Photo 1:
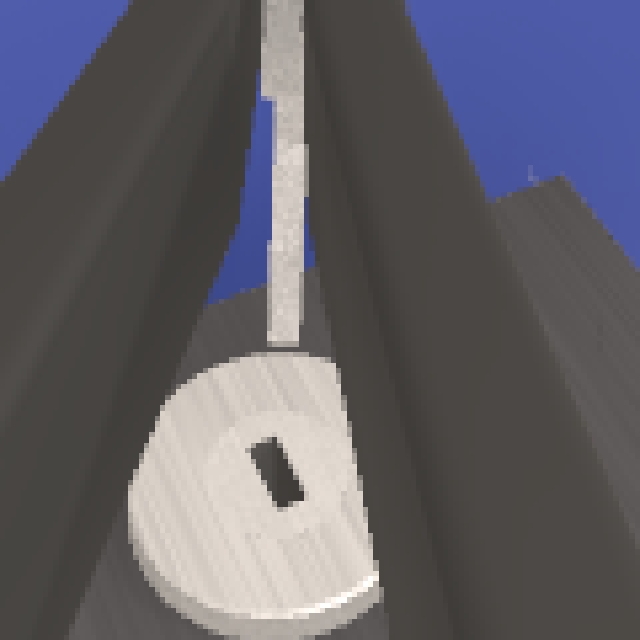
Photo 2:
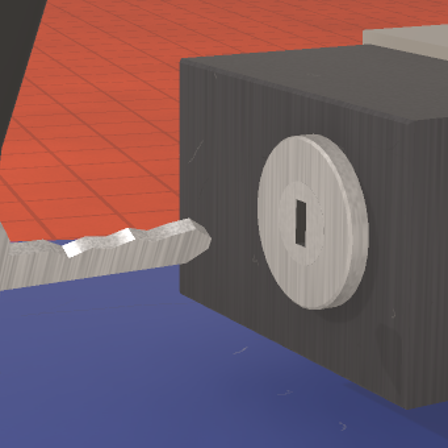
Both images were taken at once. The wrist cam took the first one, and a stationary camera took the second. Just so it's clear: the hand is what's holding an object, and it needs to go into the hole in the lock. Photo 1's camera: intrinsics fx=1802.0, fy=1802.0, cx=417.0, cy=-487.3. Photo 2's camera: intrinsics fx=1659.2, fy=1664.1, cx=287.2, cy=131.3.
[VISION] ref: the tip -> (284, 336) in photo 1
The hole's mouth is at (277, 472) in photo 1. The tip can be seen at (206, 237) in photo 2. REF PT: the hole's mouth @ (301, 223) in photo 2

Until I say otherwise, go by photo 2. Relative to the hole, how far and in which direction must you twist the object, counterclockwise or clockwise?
Twist it 28° counterclockwise.
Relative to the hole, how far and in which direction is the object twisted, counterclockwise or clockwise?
It's twisted 28° clockwise.
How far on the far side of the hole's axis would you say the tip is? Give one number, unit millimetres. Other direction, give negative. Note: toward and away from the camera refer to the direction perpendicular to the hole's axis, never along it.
0.5
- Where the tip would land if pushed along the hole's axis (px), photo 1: (280, 467)
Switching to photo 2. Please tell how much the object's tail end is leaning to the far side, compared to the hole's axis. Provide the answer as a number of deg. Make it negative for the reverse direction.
0
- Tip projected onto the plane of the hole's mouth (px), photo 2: (299, 224)
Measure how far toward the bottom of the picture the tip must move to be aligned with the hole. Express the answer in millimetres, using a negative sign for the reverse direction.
-0.2
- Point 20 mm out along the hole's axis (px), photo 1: (282, 302)
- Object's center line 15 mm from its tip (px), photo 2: (110, 251)
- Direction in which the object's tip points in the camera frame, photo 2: [0.85, -0.09, 0.52]
